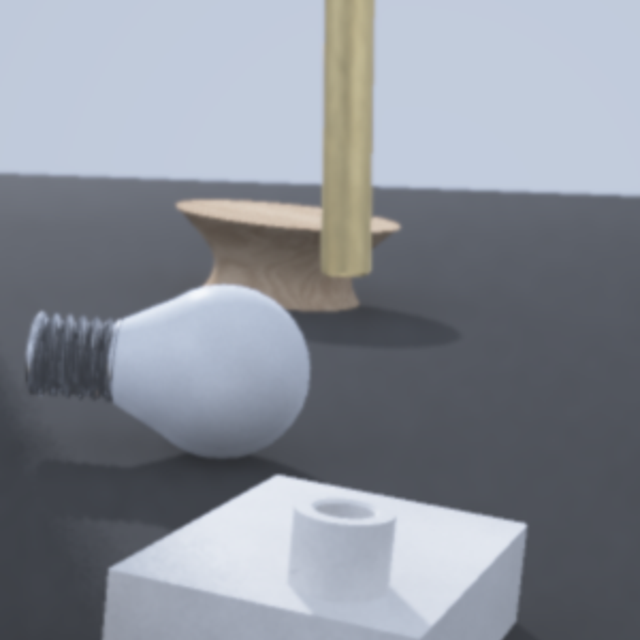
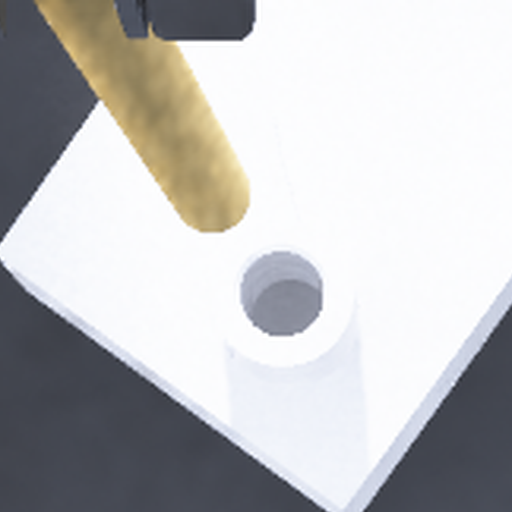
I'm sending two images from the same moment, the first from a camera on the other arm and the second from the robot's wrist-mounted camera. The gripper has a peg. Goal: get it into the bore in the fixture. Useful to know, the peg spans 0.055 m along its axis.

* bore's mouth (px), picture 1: (345, 508)
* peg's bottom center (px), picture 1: (345, 274)
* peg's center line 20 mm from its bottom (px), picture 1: (348, 111)
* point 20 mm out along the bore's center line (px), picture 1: (361, 352)
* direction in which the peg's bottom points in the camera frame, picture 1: [-0.02, 1.00, 0.09]
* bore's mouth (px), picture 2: (281, 293)
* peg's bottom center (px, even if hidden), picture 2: (213, 195)
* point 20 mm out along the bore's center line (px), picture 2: (261, 236)
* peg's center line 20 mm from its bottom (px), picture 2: (156, 100)
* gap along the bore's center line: 29.6 mm
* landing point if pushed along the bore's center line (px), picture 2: (250, 285)
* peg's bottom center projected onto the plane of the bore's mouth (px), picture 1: (322, 506)
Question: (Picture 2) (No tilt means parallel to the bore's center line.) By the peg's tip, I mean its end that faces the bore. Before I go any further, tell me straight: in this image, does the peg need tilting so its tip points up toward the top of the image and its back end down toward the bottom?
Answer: Yes
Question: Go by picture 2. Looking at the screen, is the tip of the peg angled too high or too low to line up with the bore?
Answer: Too low
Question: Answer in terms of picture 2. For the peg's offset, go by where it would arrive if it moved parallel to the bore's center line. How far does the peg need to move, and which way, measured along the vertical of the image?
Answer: 0.7 mm toward the bottom
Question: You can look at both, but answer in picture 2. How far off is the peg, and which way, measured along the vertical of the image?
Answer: 0.7 mm toward the top
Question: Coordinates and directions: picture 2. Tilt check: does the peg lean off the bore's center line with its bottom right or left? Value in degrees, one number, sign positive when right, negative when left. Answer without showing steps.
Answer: 4
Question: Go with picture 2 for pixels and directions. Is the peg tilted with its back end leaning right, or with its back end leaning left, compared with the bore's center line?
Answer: left
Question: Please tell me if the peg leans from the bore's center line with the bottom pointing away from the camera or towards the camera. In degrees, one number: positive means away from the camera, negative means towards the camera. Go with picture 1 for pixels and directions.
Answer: -1
